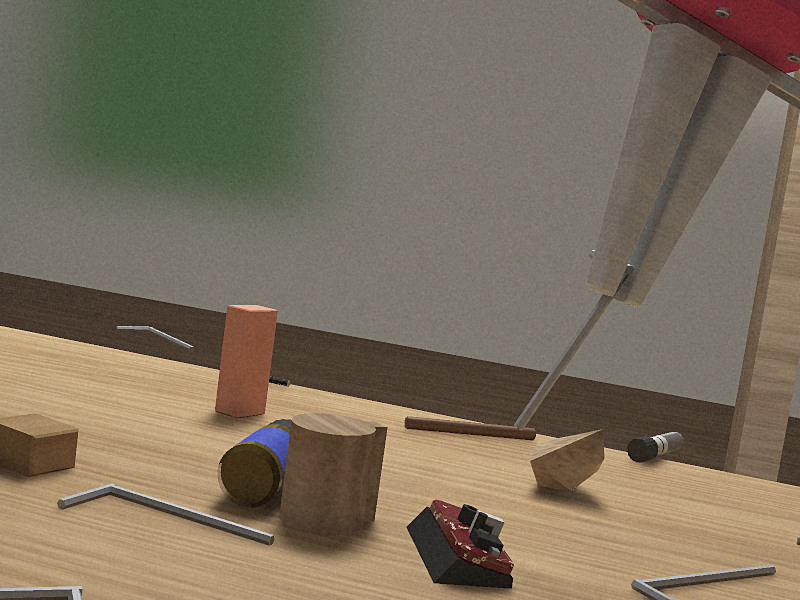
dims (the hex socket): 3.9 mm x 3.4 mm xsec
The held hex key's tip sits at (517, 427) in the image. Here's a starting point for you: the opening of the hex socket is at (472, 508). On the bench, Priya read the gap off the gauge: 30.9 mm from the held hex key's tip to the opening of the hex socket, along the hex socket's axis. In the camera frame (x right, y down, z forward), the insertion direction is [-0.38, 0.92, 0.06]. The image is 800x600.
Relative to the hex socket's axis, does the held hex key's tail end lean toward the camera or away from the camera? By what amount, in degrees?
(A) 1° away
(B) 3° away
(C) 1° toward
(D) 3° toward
B

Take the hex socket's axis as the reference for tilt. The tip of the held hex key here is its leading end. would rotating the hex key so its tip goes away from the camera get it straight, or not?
yes

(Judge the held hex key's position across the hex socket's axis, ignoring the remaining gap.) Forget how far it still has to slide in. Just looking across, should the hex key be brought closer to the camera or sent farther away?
closer

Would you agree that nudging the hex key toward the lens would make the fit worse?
No

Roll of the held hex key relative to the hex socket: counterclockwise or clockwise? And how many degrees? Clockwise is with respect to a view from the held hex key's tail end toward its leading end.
Hard to tell from this view: probably between 1° clockwise and 44° counterclockwise. I'd look again from closer, or from another side.

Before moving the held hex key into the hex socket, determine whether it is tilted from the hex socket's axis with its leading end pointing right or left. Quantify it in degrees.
Left, 11°

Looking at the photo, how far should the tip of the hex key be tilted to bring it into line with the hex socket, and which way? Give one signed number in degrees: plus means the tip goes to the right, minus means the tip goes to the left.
11°
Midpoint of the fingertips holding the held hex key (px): (612, 297)
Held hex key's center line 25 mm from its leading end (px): (557, 370)
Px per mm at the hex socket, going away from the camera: 0.6
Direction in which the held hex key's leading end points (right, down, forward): [-0.56, 0.83, 0.04]
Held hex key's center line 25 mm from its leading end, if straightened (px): (545, 363)
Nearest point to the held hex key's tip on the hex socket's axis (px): (506, 427)
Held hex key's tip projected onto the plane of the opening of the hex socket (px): (484, 507)
